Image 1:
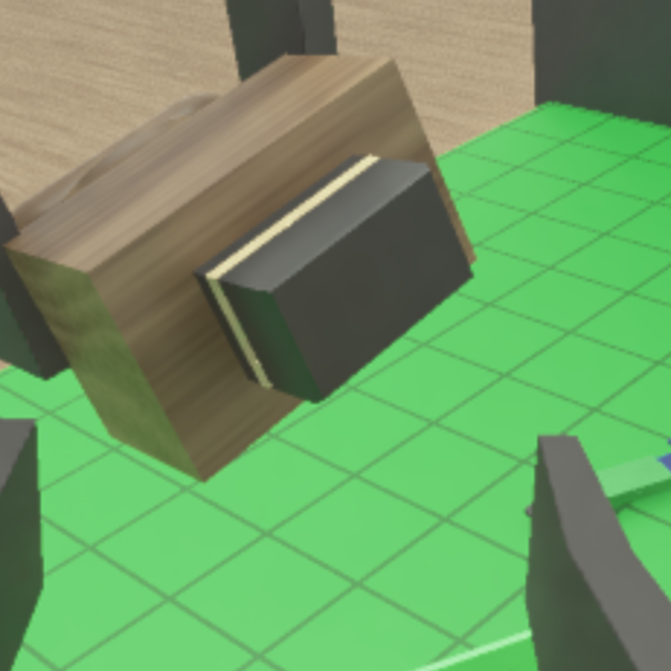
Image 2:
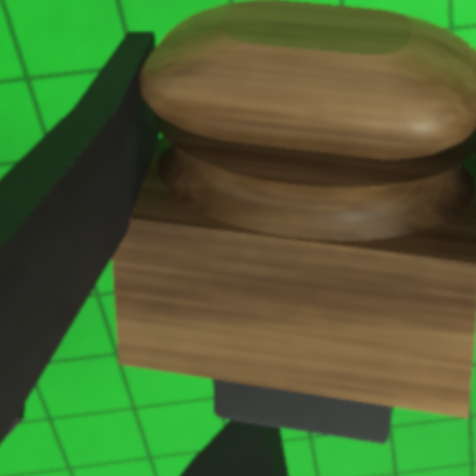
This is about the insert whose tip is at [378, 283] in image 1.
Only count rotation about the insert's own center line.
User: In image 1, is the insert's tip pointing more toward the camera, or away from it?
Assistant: toward

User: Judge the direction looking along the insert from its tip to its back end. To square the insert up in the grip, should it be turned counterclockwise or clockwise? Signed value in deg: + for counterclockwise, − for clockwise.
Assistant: -9
